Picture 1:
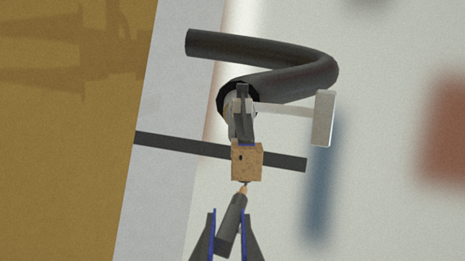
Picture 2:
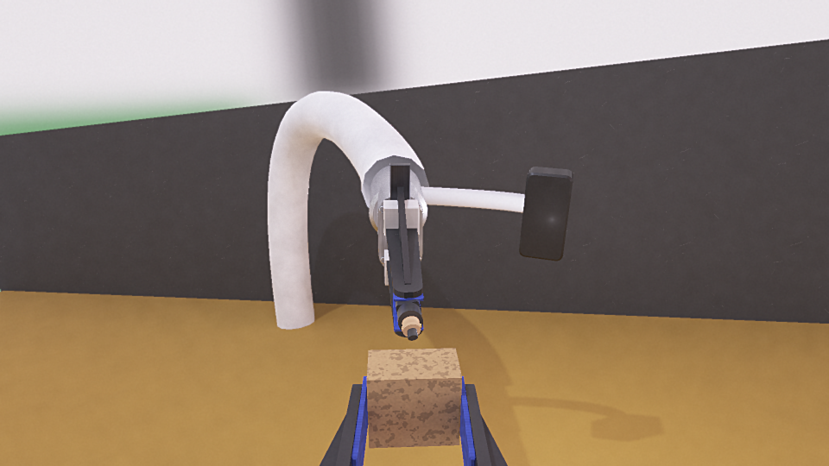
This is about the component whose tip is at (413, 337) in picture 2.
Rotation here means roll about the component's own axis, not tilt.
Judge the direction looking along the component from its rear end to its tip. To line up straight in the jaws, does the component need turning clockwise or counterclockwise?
counterclockwise
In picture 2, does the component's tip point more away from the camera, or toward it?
toward
